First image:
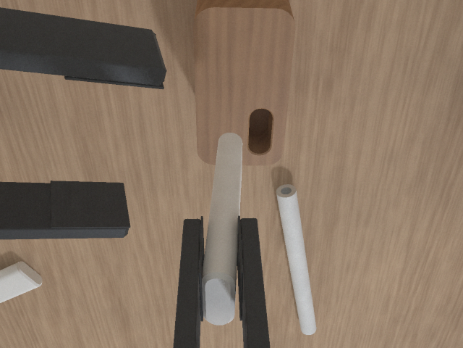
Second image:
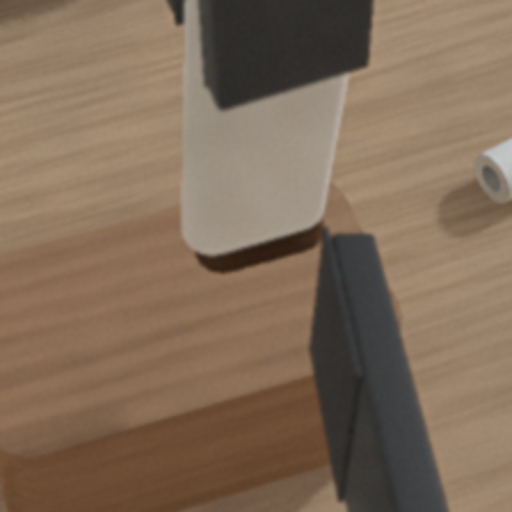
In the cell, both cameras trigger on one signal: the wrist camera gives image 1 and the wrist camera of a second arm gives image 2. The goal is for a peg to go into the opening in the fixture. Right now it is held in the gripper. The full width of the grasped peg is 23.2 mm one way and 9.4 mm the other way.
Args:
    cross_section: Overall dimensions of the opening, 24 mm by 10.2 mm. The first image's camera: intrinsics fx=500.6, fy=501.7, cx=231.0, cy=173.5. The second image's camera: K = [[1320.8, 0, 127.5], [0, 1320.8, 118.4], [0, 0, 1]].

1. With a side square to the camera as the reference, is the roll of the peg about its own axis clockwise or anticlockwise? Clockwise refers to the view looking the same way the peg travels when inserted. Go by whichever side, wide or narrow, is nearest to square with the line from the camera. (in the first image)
Anticlockwise

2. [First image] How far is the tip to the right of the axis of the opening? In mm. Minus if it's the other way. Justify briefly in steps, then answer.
Tip at (230, 155), opening at (260, 132)
Gap along the axis ≈ 27.8 mm
Pushed straight in, it lands at (230, 118)
Its miss has a component of 29.2 px to the left
Scale that way ≈ 2.26 px/mm
Offset = 29.2 / 2.26 = 12.9 mm
=> -12.9

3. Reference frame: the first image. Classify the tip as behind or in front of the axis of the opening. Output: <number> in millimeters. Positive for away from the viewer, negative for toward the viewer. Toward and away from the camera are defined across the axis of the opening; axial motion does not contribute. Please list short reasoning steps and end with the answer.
The first image: tip at (230, 155), opening at (260, 132)
The second image: tip at (252, 220), opening at (258, 237)
Let g be the gap along the axis, d the offset away from the first image's camera, and s the offset to the right in the first image
s ≈ -12.9 mm
In the first image it looks 8.0 mm out along the axis: 0.55 g + 0.83 d + 0.04 s = 8.0
In the second image it looks -1.1 mm across the axis (right is positive): 0.88 d - 0.47 s = -1.1
Solving: g = 27.8 mm, d = -8.1 mm
=> -8.1

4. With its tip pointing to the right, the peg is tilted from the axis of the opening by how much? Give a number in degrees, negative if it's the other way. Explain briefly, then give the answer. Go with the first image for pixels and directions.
Tip at (230, 155)
50 mm back along its center line: (222, 248)
If it were straight, that would be at (230, 249)
The difference has a component of 7.5 px to the left
At about 3.17 px/mm, that's 7.5 / 3.17 = 2.4 mm
Its back end leans asin(2.4 / 50) = 3° that way, so its tip points to the right
=> +3

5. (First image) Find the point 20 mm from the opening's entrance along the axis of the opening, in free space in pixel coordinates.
(262, 159)

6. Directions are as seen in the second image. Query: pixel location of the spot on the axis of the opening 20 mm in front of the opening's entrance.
(263, 172)

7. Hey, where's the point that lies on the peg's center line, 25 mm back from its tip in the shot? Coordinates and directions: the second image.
(262, 129)

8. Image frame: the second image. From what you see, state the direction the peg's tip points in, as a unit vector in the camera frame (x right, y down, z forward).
[0.02, 0.58, 0.81]

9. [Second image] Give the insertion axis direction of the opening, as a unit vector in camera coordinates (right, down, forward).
[0.03, 0.62, 0.78]

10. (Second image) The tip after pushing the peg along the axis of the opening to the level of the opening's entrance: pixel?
(246, 310)
